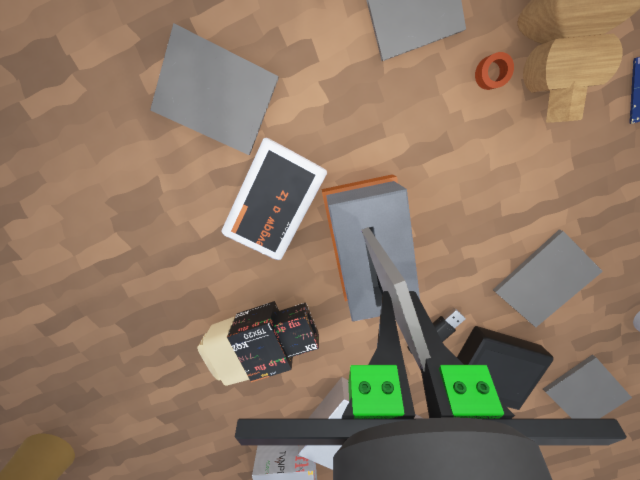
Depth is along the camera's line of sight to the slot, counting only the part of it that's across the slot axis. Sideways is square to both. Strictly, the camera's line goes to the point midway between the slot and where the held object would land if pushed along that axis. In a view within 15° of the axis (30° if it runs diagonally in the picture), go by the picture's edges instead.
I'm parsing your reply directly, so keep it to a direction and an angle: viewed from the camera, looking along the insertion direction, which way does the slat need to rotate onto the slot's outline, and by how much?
clockwise 9°
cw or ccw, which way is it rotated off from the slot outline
ccw
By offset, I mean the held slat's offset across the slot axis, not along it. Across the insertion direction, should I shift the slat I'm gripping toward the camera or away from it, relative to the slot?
I should shift it away from the camera.
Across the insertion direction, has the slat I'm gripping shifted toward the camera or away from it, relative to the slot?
It has shifted toward the camera.
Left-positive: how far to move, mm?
2.1 mm
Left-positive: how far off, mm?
-2.1 mm
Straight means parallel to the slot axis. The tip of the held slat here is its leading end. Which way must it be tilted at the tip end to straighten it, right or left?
right
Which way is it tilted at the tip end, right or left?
left
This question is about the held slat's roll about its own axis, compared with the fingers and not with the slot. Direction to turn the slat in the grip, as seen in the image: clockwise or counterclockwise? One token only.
clockwise
